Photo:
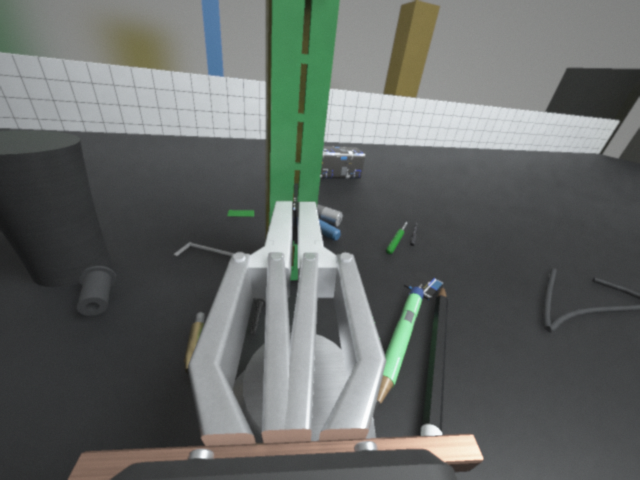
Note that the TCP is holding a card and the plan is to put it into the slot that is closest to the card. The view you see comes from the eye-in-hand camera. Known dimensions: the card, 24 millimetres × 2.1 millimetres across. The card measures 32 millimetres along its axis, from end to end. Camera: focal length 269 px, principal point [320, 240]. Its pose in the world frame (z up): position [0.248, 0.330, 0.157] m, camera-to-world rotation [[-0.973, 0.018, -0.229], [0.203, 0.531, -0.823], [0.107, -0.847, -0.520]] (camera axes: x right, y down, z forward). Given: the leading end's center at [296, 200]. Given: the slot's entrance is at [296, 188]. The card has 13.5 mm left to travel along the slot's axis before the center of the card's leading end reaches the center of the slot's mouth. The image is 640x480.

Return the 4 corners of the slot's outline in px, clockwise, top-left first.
[294, 170], [300, 170], [298, 205], [292, 205]

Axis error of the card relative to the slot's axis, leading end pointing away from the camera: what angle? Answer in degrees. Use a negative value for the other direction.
-1.9

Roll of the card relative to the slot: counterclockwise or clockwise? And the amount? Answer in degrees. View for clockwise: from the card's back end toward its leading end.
Counterclockwise, 4.0°

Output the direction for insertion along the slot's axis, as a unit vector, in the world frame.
[0.00, -1.00, 0.00]

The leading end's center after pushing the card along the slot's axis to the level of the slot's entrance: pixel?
[293, 192]

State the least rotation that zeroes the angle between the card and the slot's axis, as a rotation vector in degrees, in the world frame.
[5, 0, 8]

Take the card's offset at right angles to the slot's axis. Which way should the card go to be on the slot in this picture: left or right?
right

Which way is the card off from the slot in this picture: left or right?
left

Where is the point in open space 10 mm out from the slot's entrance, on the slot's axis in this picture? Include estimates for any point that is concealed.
[298, 194]

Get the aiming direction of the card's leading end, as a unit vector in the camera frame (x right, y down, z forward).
[-0.05, -0.60, 0.80]

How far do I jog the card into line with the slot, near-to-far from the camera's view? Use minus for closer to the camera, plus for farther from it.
-2 mm

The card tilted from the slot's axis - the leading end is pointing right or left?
Right

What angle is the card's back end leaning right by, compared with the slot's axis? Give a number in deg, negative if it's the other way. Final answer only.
-9.5

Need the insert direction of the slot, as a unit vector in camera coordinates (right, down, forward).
[-0.20, -0.53, 0.82]

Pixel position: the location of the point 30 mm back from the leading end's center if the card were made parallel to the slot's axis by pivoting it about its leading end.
[303, 222]

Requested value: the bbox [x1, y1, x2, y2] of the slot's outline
[292, 170, 300, 205]

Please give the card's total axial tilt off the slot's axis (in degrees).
9.7°
